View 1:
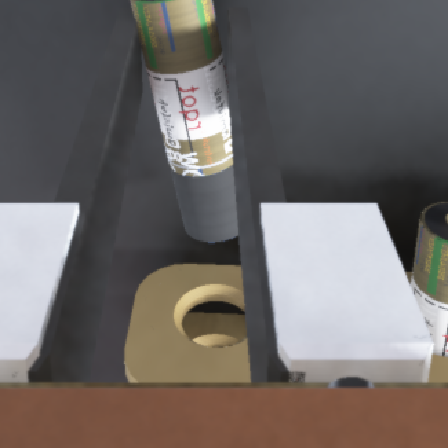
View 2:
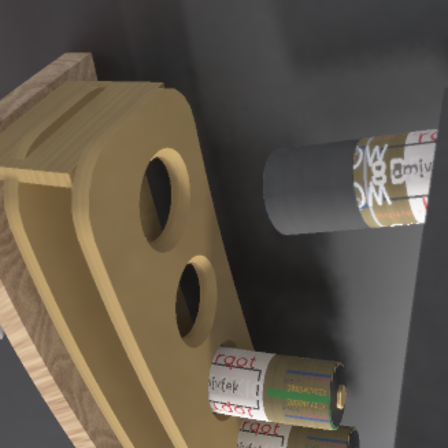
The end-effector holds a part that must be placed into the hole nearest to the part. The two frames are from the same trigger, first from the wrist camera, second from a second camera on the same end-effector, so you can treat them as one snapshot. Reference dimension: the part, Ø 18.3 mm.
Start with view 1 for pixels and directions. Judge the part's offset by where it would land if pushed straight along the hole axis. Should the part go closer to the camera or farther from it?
Closer
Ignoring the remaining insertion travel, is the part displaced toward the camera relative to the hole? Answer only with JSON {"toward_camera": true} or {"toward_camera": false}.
{"toward_camera": false}
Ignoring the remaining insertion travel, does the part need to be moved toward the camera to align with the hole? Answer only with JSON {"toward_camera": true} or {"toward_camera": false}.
{"toward_camera": true}
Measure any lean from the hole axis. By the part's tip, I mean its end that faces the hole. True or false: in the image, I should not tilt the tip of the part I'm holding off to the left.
False
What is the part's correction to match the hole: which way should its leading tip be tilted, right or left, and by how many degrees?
Left, 11 degrees
